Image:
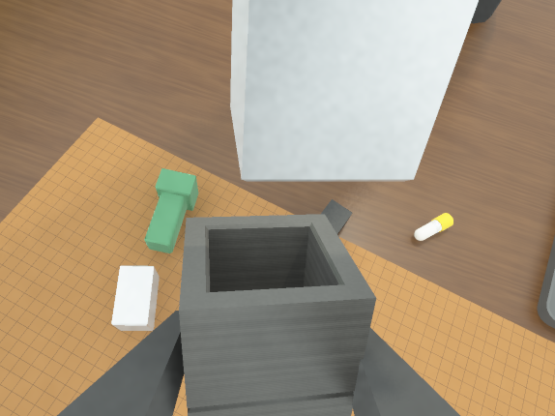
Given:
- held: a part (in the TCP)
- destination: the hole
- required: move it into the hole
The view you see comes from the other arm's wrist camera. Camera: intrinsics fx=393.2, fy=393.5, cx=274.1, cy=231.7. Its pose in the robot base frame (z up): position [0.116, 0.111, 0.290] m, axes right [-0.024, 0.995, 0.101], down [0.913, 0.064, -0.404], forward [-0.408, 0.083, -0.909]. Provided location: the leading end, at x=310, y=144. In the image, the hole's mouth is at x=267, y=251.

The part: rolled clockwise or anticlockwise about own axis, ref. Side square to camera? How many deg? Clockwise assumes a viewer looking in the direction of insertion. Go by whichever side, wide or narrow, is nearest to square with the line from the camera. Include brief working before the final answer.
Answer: Across its leading end, its midline runs from x=240, y=142 to x=376, y=145
Square to the camera, that would run from x=241, y=133 to x=380, y=154
So it's rolled about 17° anticlockwise
Answer: anticlockwise, 17°
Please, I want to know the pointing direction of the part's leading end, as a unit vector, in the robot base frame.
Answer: [0.45, 0.01, -0.89]
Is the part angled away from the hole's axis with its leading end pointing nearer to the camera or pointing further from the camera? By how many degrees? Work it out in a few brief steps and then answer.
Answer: If it were straight, the part would be seen about 75° from end-on
It's seen about 64° from end-on
Its rear end leans 75 - 64 = 11° nearer to the camera, so its leading end points further from the camera
Answer: further, 11°
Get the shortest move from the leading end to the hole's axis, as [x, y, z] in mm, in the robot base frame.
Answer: [-8.4, -5.5, -6.8]
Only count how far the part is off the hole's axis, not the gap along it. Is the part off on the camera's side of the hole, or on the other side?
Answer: the camera's side
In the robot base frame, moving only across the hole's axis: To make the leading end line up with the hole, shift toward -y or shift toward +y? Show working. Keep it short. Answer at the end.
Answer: Move to the right ≈ -6.5 mm, along [0.05, 0.99, 0.09]
Move further from the camera ≈ 10.3 mm, along [-0.79, 0.10, -0.60]
y: -6.5 × 0.99 + 10.3 × 0.1 = -5.4 mm
Answer: -y
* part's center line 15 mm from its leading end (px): x=327, y=41
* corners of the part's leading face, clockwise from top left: x=235, y=113, x=356, y=117, x=403, y=181, x=247, y=181
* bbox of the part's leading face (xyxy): [235, 113, 403, 181]
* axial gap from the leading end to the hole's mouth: 26.6 mm
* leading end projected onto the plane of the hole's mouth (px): x=297, y=282
